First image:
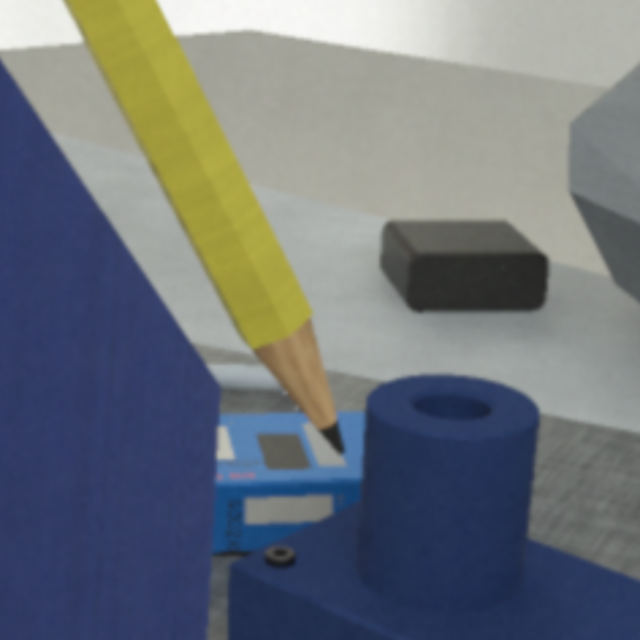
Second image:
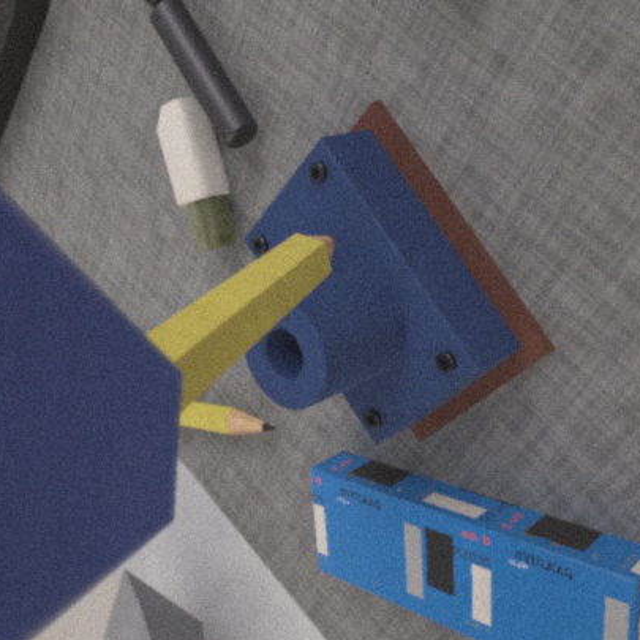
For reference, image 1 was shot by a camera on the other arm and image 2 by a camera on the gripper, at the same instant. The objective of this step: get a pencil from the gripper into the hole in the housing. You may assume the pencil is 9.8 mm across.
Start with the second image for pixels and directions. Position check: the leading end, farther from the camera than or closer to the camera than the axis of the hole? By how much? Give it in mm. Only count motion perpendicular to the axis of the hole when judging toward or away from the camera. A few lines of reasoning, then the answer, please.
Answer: The second image: leading end at (332,239), hole at (281,355)
The first image: leading end at (341,452), hole at (453,403)
Let g be the gap along the axis, d the offset away from the second image's camera, and s the offset downward in the second image
s ≈ -18.4 mm
In the second image it looks -16.5 mm out along the axis: 0.76 g + 0.65 d + 0.04 s = -16.5
In the first image it looks -13.2 mm across the axis (right is positive): 0.81 d - 0.59 s = -13.2
Solving: g = 4.7 mm, d = -29.7 mm
So: 29.7 mm closer

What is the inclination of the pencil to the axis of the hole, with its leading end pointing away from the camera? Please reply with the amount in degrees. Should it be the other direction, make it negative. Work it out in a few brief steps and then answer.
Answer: If it were straight, the pencil would be seen about 44° from end-on
It's seen about 19° from end-on
Its back end leans 44 - 19 = 25° closer to the camera, so its leading end points farther from the camera
So: 25

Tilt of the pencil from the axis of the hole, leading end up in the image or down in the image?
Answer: Up
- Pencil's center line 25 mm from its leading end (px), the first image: (253,281)
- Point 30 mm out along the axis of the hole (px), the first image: (469,201)
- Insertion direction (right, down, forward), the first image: [-0.05, 0.93, 0.35]
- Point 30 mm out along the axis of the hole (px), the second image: (171,399)
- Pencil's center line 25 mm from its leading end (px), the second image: (292,271)
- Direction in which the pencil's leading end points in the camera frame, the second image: [0.28, -0.34, 0.90]
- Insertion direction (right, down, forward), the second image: [0.69, -0.29, 0.66]
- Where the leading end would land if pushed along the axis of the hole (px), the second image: (349,234)
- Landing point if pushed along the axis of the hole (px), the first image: (340,488)
